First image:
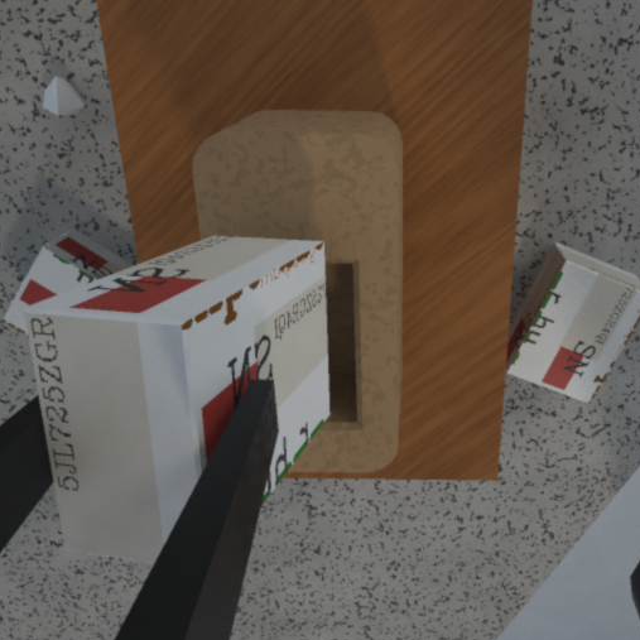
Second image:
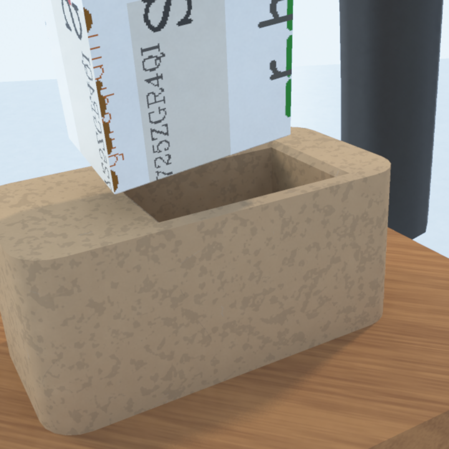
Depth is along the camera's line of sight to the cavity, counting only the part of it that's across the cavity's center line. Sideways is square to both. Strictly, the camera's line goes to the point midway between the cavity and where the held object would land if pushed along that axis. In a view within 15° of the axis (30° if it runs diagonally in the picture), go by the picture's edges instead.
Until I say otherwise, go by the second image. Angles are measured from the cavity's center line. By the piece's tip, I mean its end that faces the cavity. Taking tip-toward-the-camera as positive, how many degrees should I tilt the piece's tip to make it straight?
13 degrees

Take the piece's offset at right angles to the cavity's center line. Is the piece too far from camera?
No

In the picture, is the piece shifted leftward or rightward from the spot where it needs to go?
It's shifted leftward.

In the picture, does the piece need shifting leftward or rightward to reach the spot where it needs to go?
It needs shifting rightward.

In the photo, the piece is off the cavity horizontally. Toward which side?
The left side
